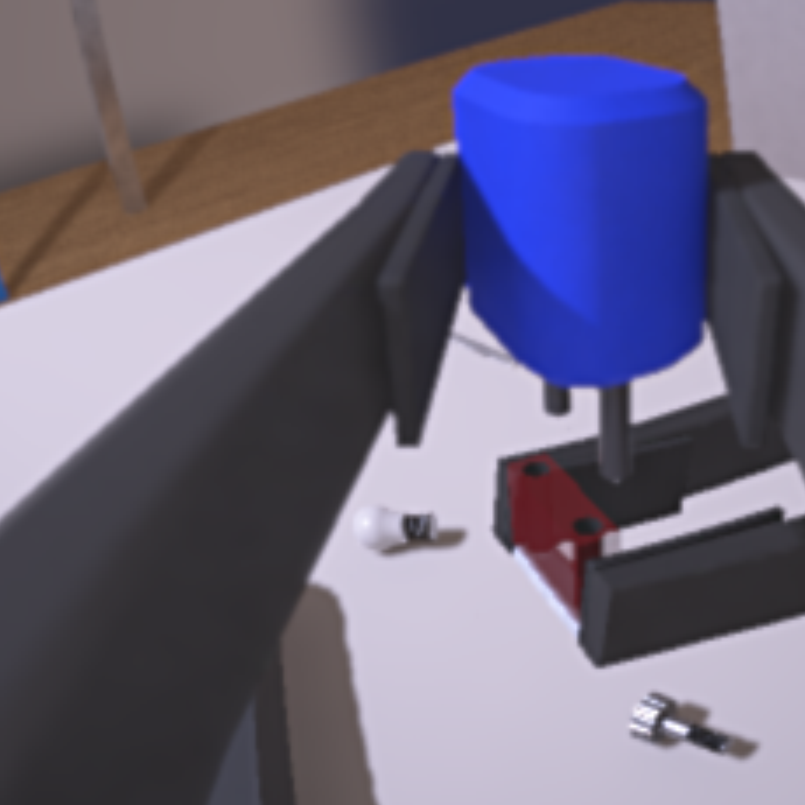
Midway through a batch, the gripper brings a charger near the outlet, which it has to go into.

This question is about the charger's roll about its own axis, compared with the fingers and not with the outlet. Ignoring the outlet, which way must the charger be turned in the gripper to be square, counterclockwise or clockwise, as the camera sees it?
It must be turned clockwise in the gripper.
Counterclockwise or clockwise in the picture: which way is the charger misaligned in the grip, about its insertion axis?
counterclockwise
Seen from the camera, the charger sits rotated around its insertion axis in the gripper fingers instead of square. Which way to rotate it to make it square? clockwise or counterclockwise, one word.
clockwise
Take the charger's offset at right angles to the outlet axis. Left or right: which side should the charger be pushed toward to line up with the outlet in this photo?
left
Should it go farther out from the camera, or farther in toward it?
Farther out from the camera, 12.9 mm.
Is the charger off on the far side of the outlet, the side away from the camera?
No
